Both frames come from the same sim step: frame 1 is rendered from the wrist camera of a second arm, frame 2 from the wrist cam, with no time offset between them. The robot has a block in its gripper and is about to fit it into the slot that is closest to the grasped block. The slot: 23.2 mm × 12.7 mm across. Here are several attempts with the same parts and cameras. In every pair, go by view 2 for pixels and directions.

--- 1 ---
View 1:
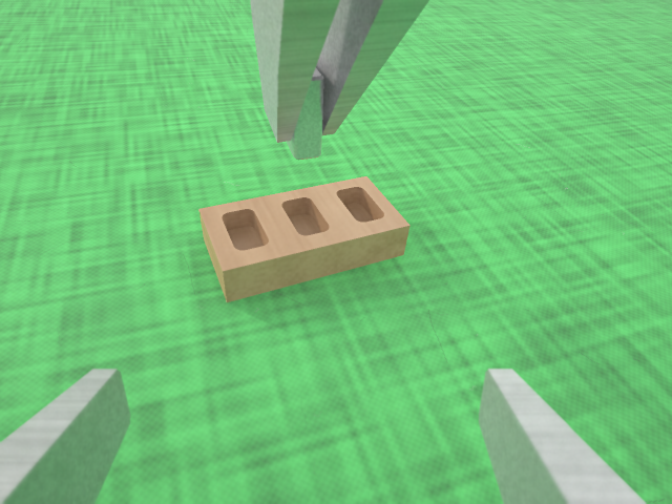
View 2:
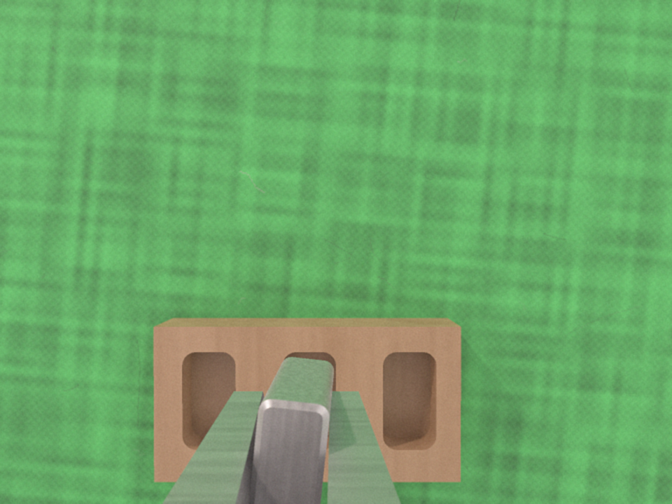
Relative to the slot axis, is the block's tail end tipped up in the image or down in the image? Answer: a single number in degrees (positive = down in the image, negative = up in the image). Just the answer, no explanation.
1

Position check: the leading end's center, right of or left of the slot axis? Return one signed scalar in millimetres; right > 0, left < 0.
0

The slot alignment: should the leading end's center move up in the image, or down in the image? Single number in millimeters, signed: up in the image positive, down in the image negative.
-6
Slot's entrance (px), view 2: (309, 401)
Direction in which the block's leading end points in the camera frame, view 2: [0.02, -0.03, 1.00]

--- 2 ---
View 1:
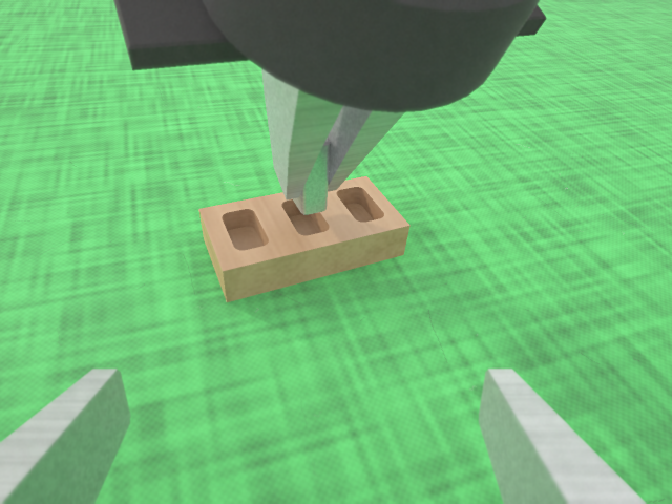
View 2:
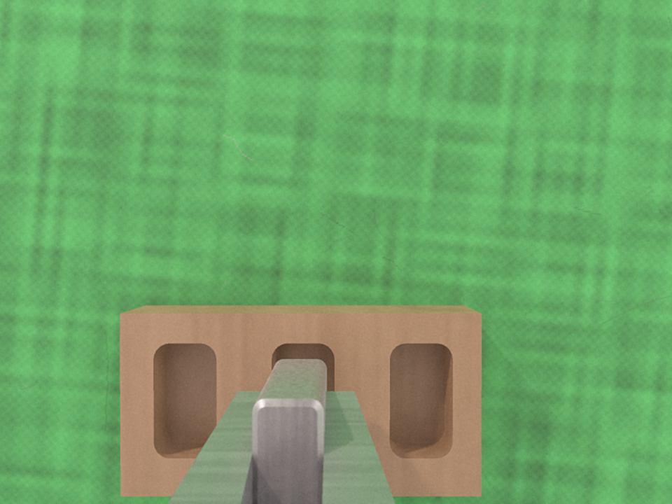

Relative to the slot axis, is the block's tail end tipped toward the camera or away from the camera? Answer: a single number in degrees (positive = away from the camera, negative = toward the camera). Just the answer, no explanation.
0

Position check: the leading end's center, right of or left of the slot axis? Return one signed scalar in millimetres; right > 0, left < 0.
0

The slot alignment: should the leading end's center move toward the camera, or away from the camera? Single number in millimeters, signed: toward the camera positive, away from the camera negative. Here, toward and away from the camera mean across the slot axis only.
0
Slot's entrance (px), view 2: (303, 401)
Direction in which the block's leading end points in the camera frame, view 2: [0.00, -0.01, 1.00]
